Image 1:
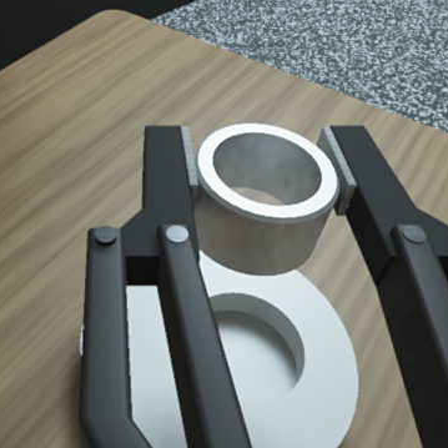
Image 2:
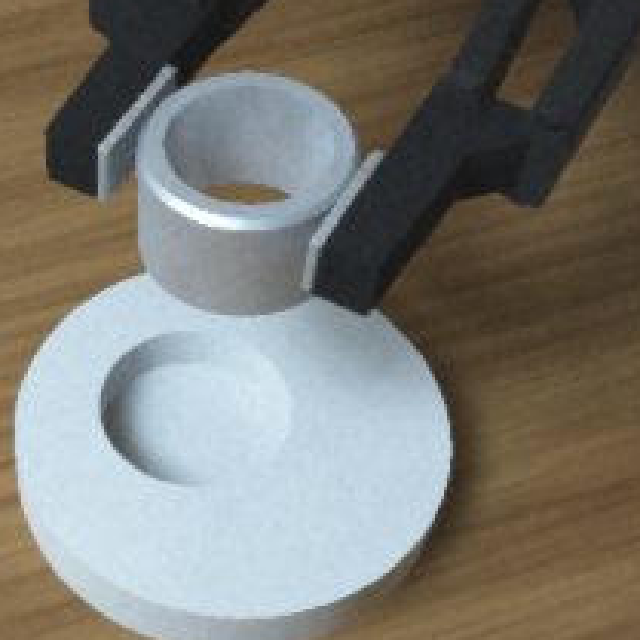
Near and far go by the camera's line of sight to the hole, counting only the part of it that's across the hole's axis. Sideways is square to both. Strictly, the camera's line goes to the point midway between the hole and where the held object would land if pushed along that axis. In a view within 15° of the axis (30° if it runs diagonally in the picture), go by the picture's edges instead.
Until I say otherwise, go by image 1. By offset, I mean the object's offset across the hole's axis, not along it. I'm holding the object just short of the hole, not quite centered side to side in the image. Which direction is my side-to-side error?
Leftward.

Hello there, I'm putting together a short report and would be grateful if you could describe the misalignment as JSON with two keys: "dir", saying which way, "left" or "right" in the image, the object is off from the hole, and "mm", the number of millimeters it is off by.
{"dir": "left", "mm": 7.9}

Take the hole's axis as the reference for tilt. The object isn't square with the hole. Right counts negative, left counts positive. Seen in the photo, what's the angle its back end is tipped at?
-1.8°

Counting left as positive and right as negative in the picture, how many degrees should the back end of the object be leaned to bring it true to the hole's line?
1.8°
